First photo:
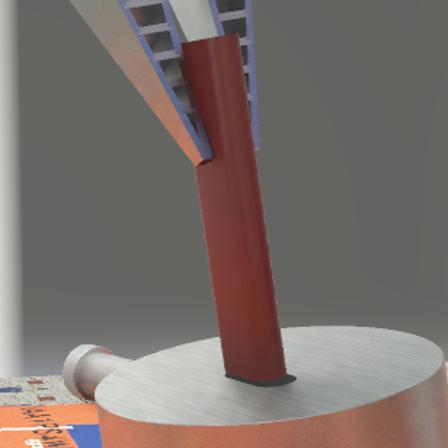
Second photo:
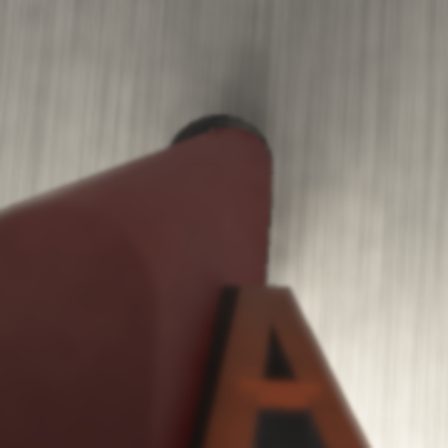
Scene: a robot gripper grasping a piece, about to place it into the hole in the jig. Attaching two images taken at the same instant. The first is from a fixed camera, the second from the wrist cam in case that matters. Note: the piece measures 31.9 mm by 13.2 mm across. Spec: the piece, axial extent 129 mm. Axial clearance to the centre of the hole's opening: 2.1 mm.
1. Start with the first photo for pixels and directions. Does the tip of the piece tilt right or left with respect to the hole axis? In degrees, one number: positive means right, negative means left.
0.3
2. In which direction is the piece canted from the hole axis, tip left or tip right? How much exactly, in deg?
Right, 0.3°
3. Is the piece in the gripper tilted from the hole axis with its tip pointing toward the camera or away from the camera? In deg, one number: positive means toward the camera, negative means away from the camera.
0.4
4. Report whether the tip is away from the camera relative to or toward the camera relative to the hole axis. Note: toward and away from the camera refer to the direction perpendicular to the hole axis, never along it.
Toward
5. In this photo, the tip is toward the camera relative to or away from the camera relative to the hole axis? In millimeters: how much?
Toward, 1.0 mm
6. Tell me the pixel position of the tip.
(255, 372)
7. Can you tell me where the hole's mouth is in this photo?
(259, 376)
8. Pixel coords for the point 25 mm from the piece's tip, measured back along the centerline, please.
(246, 309)
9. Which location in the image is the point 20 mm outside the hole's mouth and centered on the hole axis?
(252, 326)
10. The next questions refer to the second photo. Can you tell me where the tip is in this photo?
(224, 236)
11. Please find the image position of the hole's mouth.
(213, 235)
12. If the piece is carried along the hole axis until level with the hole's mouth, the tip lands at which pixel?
(225, 235)
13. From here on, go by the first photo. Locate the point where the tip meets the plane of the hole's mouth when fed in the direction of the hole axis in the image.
(256, 377)
